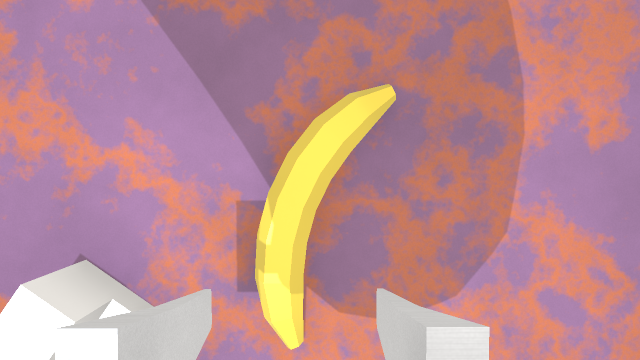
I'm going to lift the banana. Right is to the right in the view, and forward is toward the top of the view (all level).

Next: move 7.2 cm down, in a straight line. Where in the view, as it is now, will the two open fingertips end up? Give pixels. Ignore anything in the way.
(248, 261) and (357, 260)

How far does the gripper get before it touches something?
About 6.3 cm
